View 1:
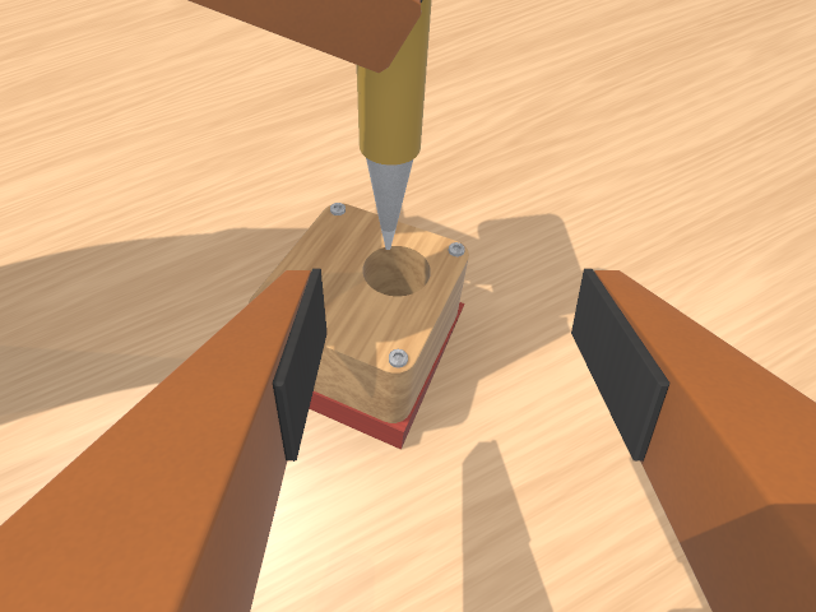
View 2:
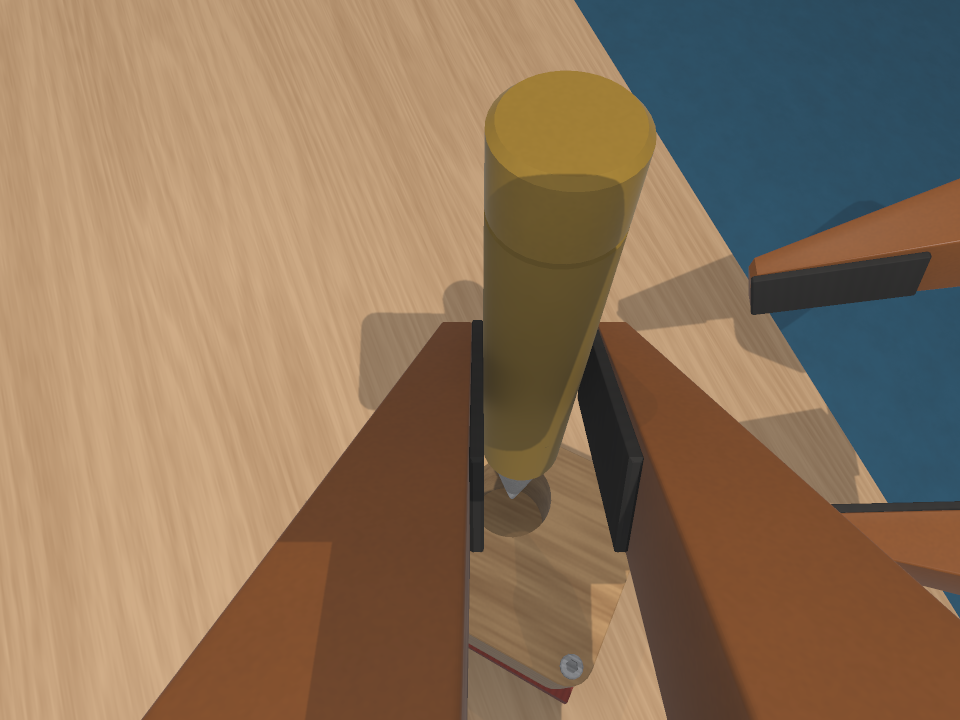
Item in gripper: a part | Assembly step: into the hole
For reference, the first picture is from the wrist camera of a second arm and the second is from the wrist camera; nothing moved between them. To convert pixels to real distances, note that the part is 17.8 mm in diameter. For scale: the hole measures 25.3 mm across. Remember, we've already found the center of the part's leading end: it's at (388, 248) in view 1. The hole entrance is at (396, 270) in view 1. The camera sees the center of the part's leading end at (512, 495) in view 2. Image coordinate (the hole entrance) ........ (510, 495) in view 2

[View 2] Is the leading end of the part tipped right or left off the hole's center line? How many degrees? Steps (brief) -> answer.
Leading end at (512, 495)
50 mm back along its center line: (522, 430)
If it were straight, that would be at (521, 429)
The difference has a component of 0.8 px right
At about 4.56 px/mm, that's 0.8 / 4.56 = 0.2 mm
Its tail end leans asin(0.2 / 50) = 0° that way
Answer: 0 degrees

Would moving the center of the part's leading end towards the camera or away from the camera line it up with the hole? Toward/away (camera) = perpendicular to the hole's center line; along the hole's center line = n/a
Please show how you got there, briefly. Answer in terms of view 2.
View 2: leading end at (512, 495), hole at (510, 495)
View 1: leading end at (388, 248), hole at (396, 270)
Let g be the gap along the axis, d the offset away from view 2's camera, and s the offset to the right in view 2
s ≈ 0.5 mm
In view 2 it looks 0.1 mm out along the axis: 0.29 g + 0.96 d = 0.1
In view 1 it looks 7.6 mm out along the axis: 0.67 g - 0.06 d - 0.74 s = 7.6
Solving: g = 11.6 mm, d = -3.4 mm
Answer: away

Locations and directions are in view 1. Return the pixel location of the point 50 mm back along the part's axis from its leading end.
(390, 121)

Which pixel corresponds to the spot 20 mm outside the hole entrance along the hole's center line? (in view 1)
(398, 230)

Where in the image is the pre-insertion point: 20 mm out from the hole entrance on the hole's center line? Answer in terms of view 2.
(513, 475)

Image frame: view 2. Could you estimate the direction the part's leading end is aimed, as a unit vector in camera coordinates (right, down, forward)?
[0.00, 0.48, 0.88]

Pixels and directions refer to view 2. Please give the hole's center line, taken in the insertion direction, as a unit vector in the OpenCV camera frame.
[0.00, 0.49, 0.87]

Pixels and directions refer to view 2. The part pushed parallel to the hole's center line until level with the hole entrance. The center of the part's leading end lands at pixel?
(510, 506)

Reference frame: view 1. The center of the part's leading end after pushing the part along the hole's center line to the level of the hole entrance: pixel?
(387, 270)
